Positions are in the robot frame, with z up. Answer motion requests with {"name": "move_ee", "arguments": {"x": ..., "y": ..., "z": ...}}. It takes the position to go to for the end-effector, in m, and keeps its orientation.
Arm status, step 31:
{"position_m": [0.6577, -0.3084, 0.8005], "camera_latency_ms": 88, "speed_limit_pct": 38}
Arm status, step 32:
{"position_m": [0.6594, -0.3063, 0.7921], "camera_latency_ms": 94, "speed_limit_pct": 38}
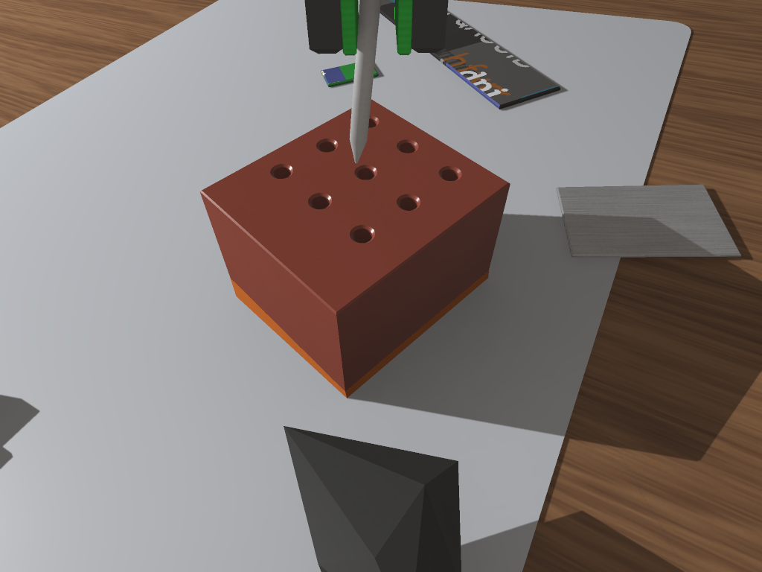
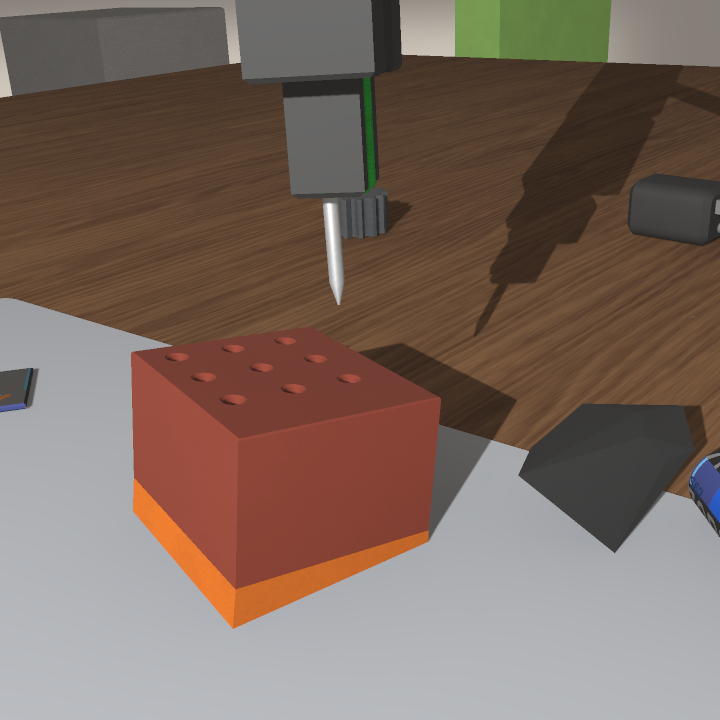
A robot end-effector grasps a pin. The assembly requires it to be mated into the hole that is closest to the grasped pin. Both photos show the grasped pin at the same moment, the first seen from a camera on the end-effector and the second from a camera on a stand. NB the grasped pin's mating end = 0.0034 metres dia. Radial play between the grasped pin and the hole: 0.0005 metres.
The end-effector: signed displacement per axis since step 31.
[0.0017, 0.0021, -0.0084]
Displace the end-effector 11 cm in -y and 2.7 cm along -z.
{"name": "move_ee", "arguments": {"x": 0.6594, "y": -0.4163, "z": 0.7651}}
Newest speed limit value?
38%
